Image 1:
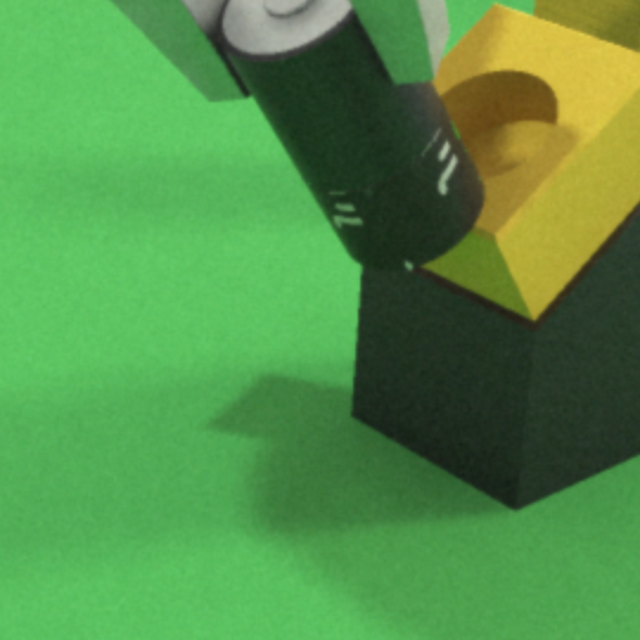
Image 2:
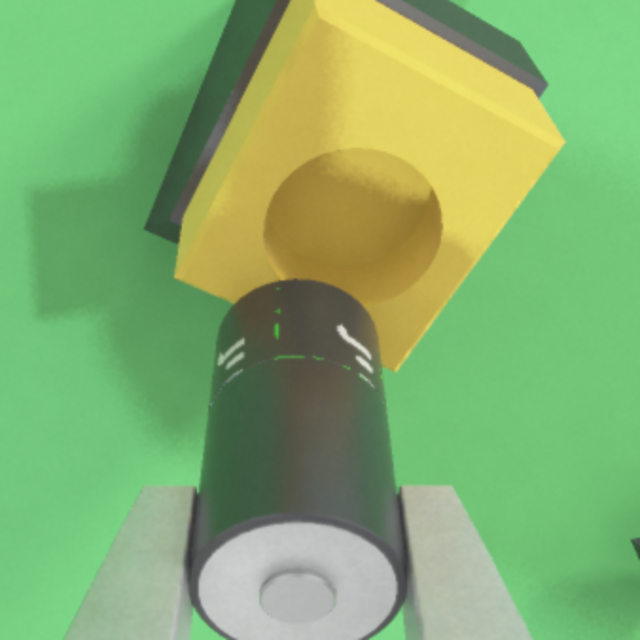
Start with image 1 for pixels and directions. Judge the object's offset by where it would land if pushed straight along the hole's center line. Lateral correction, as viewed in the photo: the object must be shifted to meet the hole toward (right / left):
Right
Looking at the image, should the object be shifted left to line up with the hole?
No
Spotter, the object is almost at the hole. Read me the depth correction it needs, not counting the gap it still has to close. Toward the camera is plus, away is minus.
-12.7 mm
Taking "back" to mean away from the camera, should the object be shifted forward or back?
back
